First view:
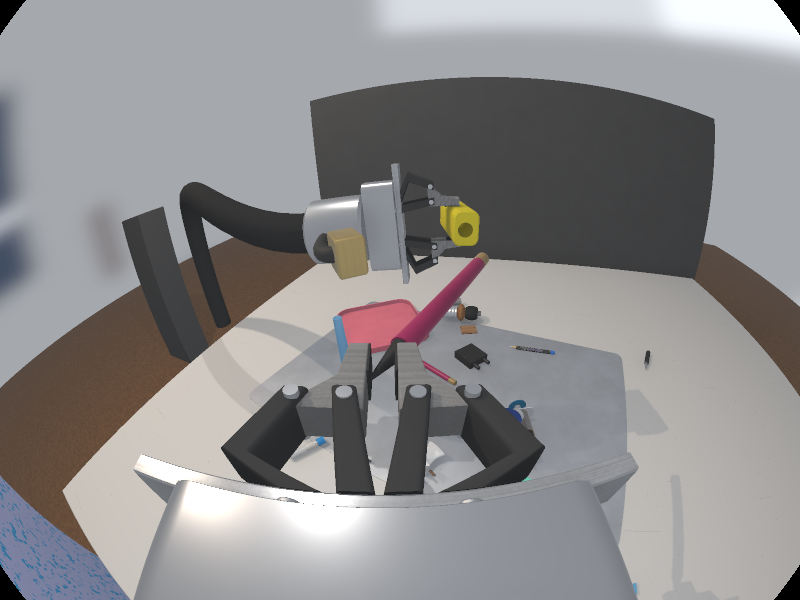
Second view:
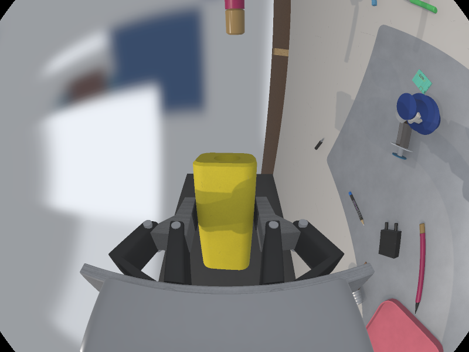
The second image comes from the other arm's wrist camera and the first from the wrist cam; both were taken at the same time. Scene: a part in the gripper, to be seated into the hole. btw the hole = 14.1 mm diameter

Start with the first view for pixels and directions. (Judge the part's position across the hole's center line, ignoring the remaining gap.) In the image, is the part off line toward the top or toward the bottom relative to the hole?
Toward the bottom

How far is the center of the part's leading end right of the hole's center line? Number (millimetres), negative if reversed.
-3

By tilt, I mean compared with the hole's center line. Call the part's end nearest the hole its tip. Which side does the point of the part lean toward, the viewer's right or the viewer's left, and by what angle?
The viewer's right, 31°

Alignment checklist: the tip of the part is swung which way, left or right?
right
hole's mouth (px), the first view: (465, 230)
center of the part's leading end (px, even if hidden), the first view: (483, 258)
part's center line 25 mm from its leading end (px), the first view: (473, 269)
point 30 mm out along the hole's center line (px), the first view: (474, 239)
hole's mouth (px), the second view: (227, 157)
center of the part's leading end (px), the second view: (235, 34)
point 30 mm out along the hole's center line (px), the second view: (227, 100)
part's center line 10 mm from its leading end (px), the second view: (235, 16)
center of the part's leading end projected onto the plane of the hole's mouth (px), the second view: (234, 159)
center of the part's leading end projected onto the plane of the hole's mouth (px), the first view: (462, 234)
